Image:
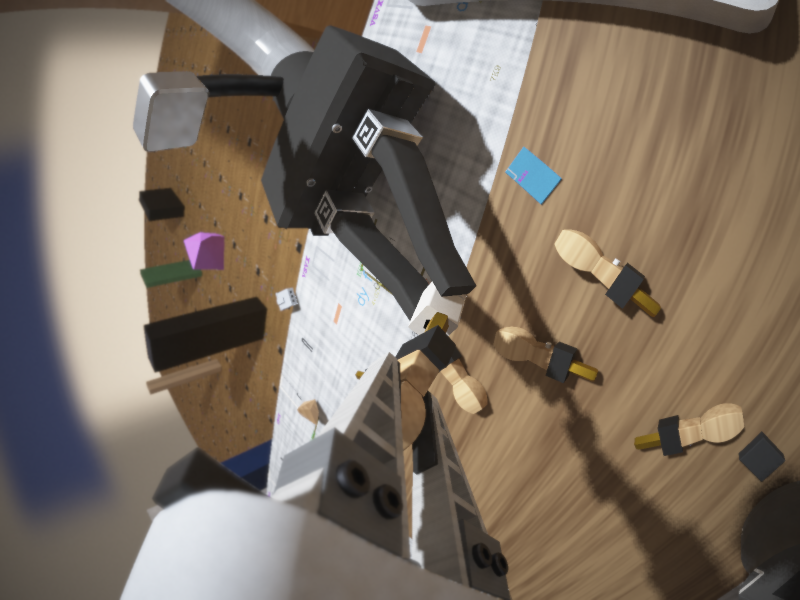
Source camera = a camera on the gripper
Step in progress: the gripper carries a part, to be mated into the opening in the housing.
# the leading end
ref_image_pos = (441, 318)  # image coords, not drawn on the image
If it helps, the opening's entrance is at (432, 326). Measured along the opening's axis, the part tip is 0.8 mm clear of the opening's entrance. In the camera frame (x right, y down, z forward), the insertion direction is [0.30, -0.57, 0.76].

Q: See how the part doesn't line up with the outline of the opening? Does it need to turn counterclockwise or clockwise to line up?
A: counterclockwise
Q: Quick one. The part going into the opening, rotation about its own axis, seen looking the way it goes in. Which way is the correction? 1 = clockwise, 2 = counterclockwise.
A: 2
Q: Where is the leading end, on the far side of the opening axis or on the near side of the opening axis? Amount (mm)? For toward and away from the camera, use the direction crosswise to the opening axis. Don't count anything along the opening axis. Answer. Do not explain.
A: near side, 5.7 mm
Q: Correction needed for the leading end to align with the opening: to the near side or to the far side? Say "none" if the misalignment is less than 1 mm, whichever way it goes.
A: far side
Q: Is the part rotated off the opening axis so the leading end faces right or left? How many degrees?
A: right, 4.8 degrees
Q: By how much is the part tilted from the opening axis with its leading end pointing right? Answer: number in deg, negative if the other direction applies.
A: 4.8
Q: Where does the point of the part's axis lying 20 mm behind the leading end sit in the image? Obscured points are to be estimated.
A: (423, 355)
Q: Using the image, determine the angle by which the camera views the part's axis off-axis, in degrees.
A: 40.5 degrees
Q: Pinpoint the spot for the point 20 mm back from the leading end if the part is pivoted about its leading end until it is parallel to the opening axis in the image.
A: (428, 356)
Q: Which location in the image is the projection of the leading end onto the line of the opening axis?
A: (432, 327)
